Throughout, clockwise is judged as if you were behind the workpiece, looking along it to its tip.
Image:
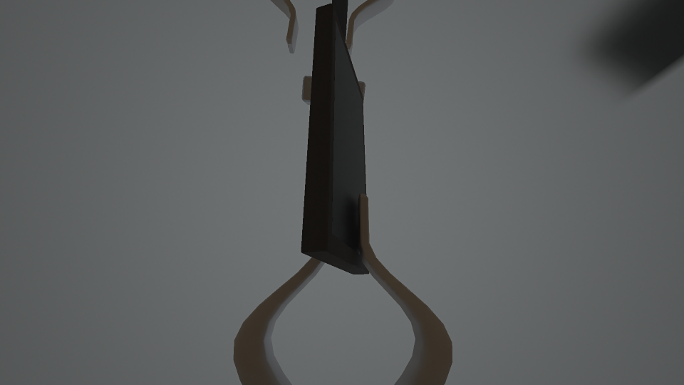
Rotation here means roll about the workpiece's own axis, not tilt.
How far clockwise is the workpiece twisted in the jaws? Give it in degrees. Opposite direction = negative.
-16.8

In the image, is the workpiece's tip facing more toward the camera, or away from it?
Away

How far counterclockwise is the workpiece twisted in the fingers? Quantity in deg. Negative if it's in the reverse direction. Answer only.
16.8
